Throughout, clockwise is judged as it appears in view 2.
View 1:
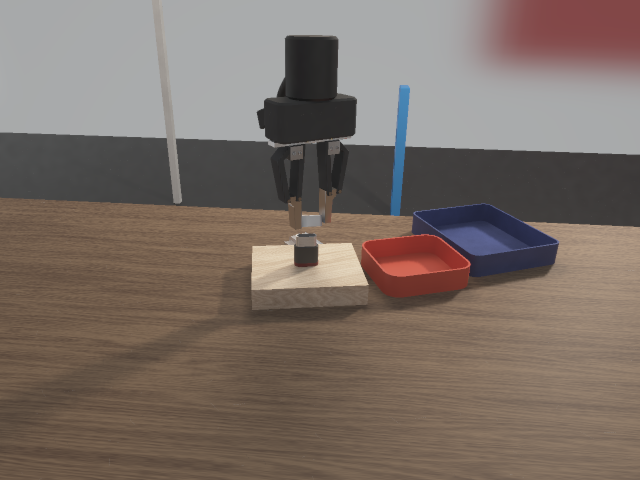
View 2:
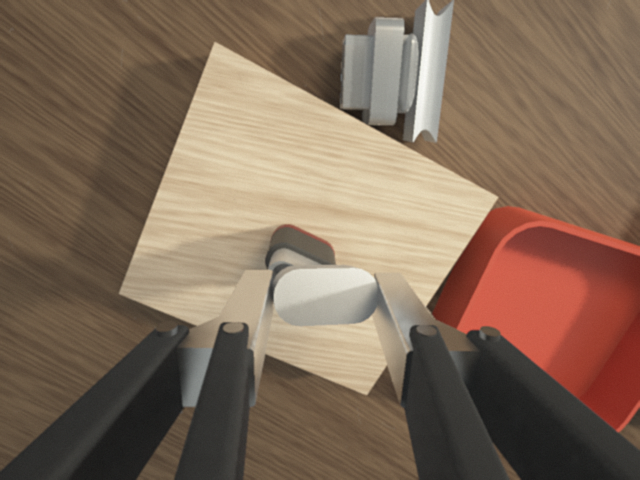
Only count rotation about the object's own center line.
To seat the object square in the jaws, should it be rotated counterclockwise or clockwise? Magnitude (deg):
Clockwise, 1°
